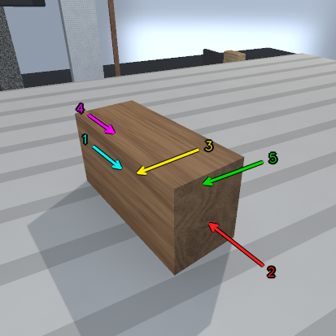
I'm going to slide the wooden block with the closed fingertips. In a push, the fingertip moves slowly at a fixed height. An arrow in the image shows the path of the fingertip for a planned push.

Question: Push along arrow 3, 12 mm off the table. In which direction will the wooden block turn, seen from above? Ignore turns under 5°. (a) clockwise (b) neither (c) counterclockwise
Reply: c
